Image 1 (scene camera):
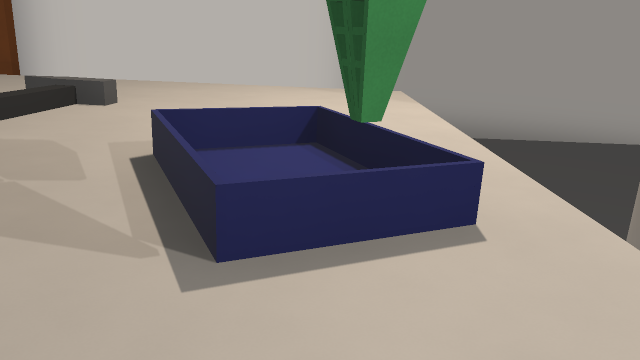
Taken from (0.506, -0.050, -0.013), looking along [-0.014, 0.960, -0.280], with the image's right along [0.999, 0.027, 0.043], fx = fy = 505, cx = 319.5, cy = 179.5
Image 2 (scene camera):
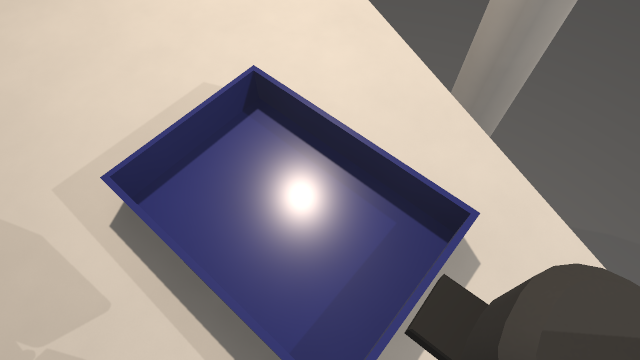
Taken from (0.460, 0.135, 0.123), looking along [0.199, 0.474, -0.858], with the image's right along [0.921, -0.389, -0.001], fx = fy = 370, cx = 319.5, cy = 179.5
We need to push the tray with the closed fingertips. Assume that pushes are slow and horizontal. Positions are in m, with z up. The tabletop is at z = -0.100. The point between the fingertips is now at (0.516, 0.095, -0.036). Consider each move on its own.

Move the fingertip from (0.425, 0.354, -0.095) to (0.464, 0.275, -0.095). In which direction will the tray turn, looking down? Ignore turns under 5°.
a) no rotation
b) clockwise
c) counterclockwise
a

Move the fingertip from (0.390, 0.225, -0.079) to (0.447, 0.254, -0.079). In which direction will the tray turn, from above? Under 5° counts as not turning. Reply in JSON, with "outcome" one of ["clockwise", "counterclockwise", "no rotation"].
{"outcome": "clockwise"}

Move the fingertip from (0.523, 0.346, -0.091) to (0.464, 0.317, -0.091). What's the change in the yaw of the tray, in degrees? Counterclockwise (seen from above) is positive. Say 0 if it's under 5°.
21

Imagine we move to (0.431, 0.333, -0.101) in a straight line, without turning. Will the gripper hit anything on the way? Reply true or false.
true

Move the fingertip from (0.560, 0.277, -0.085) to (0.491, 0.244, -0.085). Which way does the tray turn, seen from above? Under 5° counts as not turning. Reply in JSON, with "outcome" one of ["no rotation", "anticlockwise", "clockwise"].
{"outcome": "no rotation"}
